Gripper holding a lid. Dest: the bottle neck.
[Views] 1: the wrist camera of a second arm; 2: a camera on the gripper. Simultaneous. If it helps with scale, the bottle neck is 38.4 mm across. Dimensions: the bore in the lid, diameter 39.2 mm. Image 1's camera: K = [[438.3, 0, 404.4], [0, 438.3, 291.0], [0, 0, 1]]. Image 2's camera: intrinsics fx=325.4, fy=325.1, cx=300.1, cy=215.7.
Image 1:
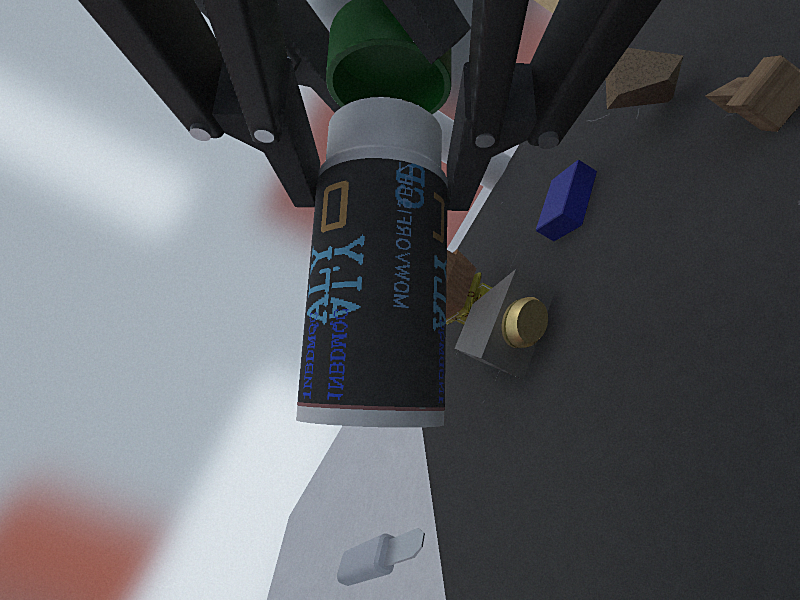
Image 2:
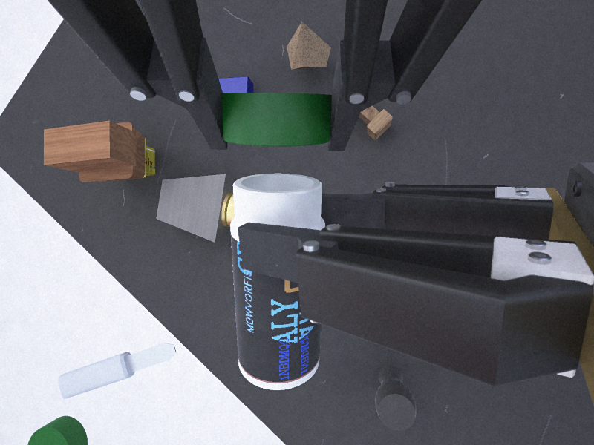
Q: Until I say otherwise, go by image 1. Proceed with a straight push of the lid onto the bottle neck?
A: Yes. It's lined up and straight, so push it straight on.
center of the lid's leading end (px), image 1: [388, 88]
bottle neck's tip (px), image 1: [385, 133]
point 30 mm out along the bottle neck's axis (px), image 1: [389, 58]
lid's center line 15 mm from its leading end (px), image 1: [390, 51]
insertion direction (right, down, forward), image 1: [-0.04, 0.97, -0.23]
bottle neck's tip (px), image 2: [277, 181]
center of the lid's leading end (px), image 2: [277, 139]
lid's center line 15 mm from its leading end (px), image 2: [277, 101]
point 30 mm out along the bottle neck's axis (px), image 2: [277, 109]
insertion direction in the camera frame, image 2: [-0.01, 0.94, 0.33]
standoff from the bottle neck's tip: 17.9 mm
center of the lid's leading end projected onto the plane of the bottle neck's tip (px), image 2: [277, 181]
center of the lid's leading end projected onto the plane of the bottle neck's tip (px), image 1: [386, 133]
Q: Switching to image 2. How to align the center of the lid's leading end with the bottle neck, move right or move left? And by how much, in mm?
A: 0.0 mm
